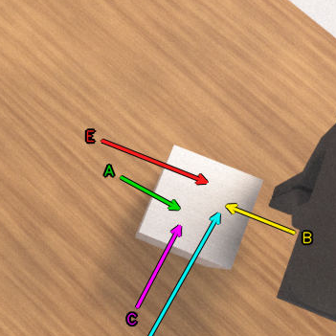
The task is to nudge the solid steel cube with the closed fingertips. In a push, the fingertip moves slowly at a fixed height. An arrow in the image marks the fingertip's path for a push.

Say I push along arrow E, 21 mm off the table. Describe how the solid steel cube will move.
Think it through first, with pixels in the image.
The push goes from [102, 140] to [205, 181].
In the image, it goes mostly right.
The center of mass is at [191, 212].
The push's line passes above the center of mass.
Pushing right, above the center of mass, turns it clockwise.
Answer: It slides, and turns clockwise by about 30° (seen from above).
